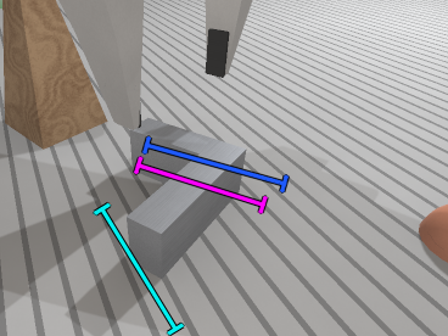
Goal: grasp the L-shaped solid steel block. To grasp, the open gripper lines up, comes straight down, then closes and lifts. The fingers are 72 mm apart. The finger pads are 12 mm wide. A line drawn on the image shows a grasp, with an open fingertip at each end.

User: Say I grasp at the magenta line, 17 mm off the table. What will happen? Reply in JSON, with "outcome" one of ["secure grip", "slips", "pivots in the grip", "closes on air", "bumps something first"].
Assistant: {"outcome": "secure grip"}
